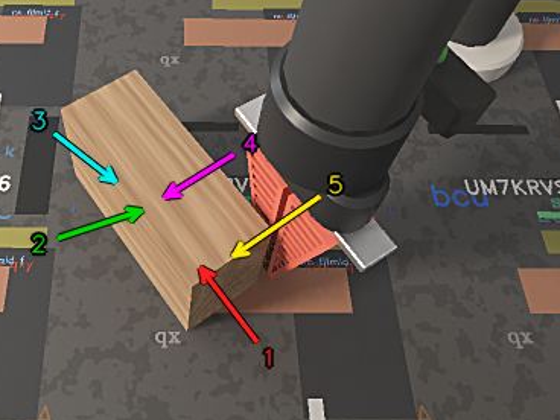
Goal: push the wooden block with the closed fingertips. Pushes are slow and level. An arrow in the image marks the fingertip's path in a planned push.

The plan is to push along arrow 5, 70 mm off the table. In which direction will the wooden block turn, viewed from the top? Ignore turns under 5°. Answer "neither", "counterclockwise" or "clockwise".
clockwise
